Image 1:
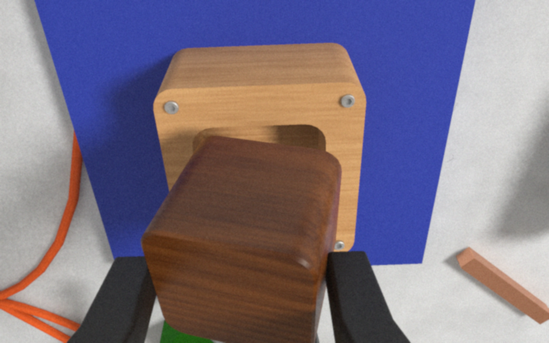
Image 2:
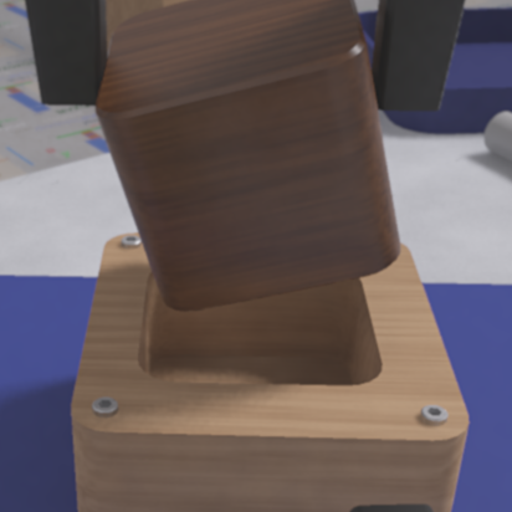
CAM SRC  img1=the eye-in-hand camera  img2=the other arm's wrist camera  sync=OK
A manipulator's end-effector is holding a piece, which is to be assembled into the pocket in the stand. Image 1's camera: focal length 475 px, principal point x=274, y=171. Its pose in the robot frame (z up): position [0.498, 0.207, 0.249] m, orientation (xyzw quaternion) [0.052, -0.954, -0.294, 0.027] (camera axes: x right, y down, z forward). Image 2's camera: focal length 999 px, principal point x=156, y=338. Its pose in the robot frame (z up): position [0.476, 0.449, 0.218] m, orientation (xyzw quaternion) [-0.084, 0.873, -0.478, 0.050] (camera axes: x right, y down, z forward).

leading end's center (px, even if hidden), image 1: x=270, y=196
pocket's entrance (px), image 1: x=261, y=181
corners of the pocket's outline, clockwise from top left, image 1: x=189, y=128, x=326, y=123, x=323, y=227, x=204, y=231
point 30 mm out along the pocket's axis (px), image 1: x=261, y=246
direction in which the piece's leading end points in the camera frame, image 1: [0.25, -0.63, 0.74]
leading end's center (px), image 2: x=275, y=229
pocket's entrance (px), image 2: x=256, y=318
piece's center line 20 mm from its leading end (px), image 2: x=249, y=128
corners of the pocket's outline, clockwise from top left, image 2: x=149, y=262, x=358, y=265, x=388, y=386, x=134, y=381
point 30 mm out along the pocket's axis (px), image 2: x=265, y=160
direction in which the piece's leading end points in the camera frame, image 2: [0.28, 0.76, 0.58]
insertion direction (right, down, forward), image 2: [0.01, 0.84, 0.54]
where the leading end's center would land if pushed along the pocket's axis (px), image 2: x=270, y=303
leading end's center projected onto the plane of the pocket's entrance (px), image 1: x=269, y=167
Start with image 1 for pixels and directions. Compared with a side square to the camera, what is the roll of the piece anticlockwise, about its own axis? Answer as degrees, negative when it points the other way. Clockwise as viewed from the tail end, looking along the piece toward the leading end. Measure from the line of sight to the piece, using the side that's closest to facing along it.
+17
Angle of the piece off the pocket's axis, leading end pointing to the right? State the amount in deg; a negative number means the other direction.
+16
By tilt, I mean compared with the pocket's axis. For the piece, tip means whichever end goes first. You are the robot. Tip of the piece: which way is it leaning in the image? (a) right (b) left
a
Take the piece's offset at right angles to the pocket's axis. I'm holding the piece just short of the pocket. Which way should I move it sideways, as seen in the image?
Left.
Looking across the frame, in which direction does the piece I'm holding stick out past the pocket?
To the right.
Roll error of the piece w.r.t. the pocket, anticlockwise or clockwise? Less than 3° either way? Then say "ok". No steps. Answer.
ok
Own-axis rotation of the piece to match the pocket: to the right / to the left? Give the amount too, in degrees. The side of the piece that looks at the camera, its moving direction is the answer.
1° left
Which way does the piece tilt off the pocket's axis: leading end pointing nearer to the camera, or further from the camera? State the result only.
nearer
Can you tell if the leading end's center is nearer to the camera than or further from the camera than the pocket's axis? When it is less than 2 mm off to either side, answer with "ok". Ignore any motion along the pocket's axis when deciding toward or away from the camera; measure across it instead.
nearer
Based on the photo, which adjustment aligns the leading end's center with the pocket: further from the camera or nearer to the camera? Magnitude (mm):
5.4 mm further
